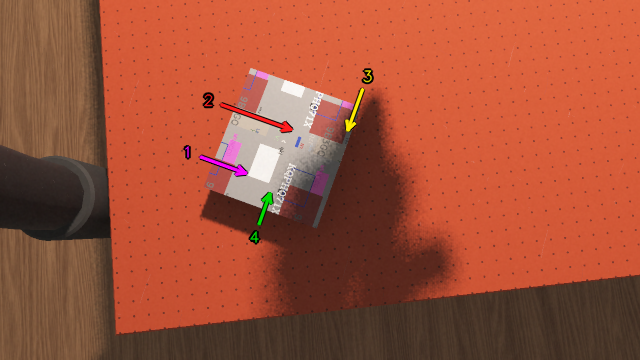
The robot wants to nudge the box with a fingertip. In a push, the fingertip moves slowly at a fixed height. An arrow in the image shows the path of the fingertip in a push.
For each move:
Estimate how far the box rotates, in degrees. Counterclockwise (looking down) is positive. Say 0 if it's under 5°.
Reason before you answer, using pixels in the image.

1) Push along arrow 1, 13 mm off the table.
Center of mass: (284, 149)
Path: (201, 157) to (245, 173)
Looking along the push, its line passes 38 mm right of the center of mass.
Pushing on the right turns it counterclockwise.
Answer: 17
